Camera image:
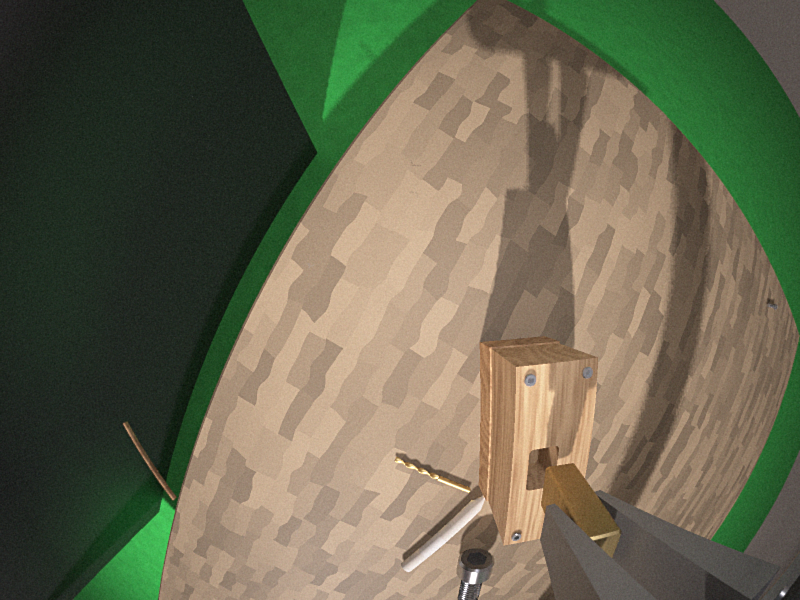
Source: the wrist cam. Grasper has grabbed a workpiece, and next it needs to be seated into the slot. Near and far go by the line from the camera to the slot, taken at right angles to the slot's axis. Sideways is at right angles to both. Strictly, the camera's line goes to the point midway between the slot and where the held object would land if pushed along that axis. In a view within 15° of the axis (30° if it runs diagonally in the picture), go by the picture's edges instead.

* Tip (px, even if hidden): (557,484)
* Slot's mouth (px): (542,469)
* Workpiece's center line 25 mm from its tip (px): (577,522)
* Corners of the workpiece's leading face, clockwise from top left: (547,467), (573,463), (566,500), (541,504)
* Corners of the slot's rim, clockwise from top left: (529,450), (559,445), (554,485), (525,491)
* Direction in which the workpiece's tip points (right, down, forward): [0.12, -0.03, 0.99]
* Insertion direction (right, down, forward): [0.02, -0.04, 1.00]
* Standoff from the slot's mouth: 10.5 mm
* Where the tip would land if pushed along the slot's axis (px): (548,472)
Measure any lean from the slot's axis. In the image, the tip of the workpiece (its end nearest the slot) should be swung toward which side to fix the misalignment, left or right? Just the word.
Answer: left
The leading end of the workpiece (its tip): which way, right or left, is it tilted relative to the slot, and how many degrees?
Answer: Right, 4.3°
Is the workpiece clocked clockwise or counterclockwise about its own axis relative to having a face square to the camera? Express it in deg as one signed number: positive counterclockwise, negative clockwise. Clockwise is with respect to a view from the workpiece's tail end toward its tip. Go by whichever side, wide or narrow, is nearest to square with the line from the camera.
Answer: -29.2
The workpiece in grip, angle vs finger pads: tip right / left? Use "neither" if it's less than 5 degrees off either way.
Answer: Right
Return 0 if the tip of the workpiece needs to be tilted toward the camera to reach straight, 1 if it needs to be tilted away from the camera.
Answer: 0
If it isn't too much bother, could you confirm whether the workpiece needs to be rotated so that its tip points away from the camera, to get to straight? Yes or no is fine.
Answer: No
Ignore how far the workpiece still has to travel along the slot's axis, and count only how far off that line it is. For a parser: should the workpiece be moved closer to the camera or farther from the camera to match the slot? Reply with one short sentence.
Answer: It should be moved closer to the camera.
